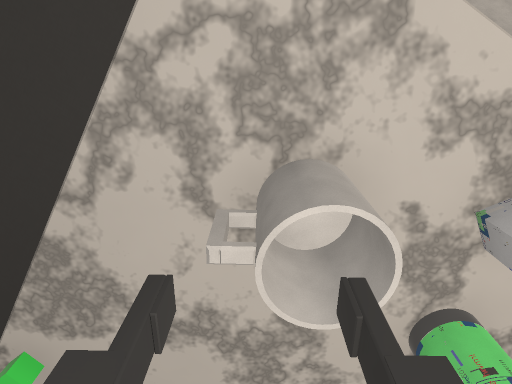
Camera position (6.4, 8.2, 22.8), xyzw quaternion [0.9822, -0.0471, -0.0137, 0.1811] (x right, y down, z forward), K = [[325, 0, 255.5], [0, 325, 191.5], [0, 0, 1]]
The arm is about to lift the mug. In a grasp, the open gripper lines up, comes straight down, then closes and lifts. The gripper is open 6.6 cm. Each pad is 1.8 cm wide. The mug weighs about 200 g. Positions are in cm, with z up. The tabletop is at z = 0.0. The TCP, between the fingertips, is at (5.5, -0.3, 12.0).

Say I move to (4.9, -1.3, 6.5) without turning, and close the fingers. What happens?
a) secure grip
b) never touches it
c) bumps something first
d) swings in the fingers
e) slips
a

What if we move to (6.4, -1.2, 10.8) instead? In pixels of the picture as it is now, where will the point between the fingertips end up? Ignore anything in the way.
(279, 291)

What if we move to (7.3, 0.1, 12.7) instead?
(304, 294)

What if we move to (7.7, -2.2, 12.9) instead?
(317, 344)

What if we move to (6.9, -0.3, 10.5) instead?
(288, 269)

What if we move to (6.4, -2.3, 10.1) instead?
(279, 301)

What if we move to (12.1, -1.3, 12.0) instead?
(420, 303)

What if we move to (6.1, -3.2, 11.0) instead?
(275, 331)
